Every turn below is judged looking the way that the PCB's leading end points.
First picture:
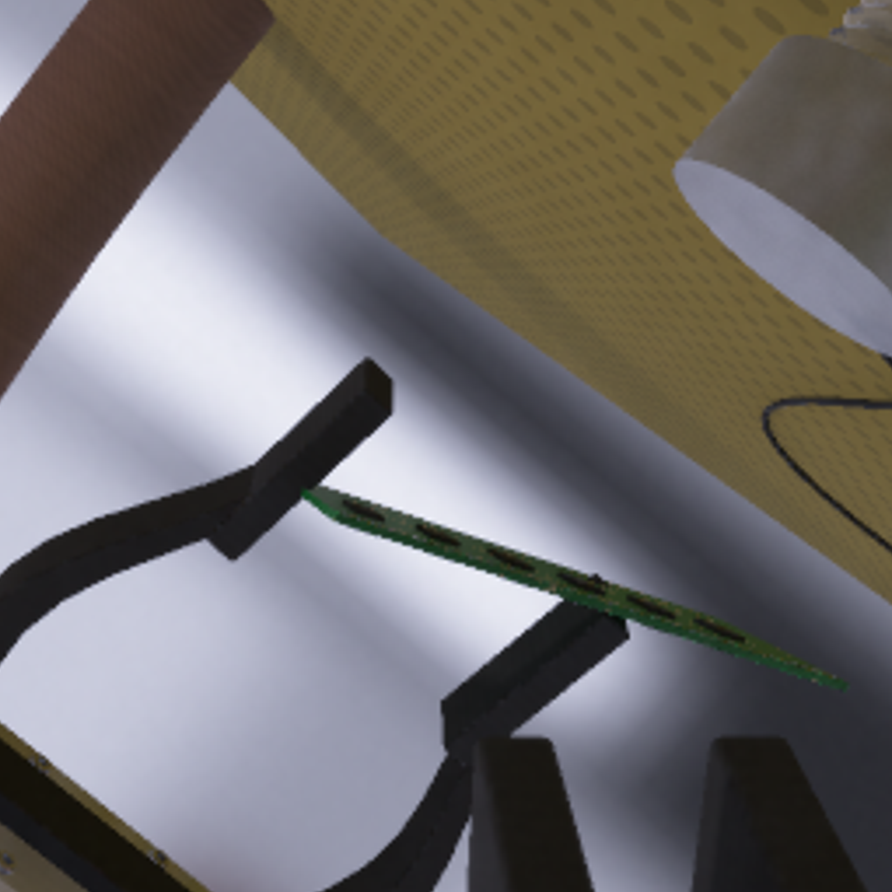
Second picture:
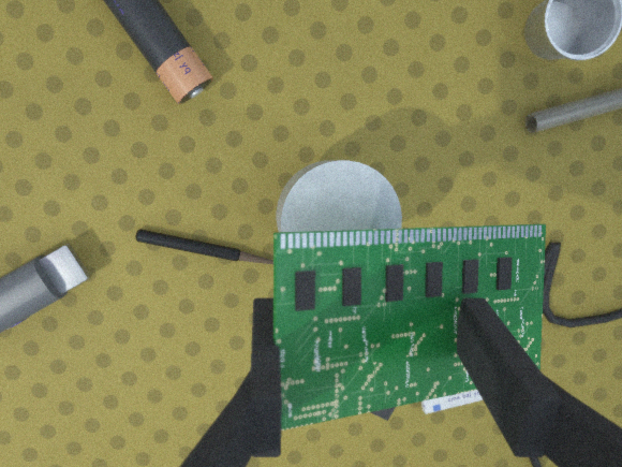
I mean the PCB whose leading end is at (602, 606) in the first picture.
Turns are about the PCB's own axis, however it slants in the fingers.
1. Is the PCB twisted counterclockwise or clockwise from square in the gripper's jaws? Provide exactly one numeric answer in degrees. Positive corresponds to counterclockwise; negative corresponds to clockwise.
-23
